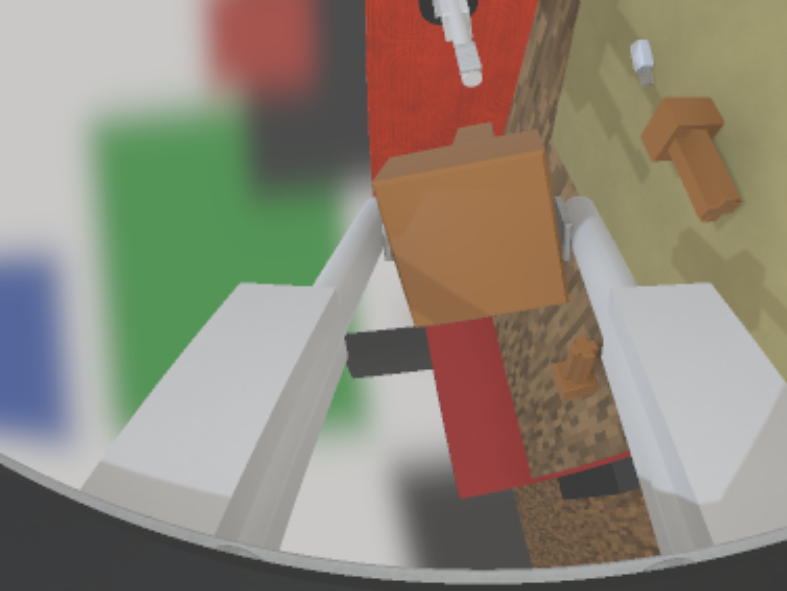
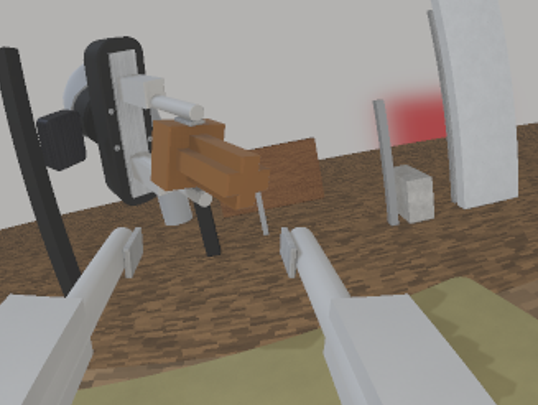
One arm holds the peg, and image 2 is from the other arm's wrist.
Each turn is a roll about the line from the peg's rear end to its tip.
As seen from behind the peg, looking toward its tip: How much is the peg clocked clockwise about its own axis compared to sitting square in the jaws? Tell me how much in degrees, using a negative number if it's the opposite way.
-11.0
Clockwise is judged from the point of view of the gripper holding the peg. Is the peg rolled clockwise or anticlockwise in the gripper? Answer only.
Anticlockwise
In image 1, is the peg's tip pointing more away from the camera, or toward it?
Away
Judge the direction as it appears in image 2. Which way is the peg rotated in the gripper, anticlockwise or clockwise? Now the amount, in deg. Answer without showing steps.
11.0° clockwise
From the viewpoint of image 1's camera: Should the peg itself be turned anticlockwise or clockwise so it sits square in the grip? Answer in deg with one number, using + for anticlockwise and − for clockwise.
-11.0
